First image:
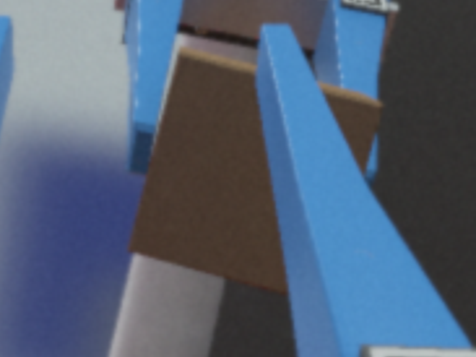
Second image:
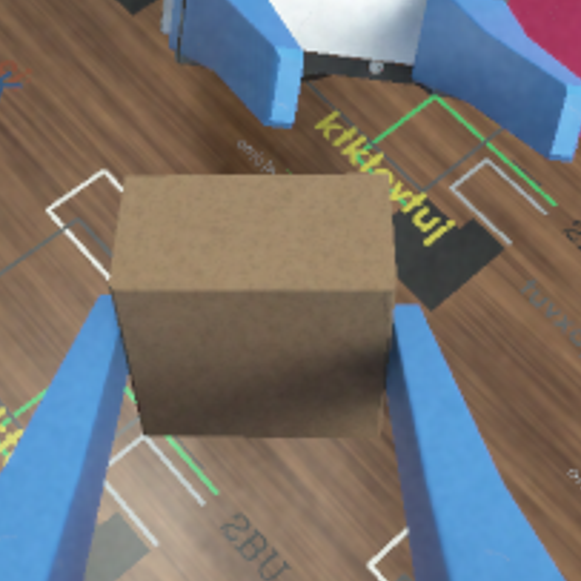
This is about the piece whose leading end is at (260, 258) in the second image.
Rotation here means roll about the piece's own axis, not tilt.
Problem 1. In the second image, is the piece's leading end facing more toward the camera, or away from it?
away
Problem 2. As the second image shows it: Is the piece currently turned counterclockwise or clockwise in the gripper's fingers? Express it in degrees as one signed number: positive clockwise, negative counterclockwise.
-3
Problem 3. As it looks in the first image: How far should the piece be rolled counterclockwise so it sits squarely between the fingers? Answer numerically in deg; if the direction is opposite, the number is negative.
3
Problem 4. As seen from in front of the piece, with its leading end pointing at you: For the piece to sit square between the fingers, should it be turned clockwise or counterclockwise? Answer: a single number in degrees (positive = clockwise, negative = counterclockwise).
-3
